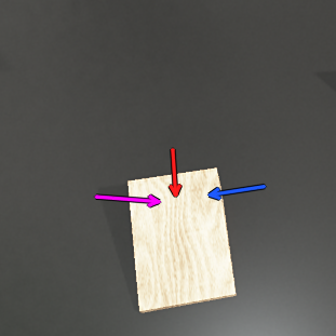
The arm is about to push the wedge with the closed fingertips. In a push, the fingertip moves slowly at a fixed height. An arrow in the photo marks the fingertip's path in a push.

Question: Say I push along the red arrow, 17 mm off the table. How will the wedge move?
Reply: It slides along with almost no turn.
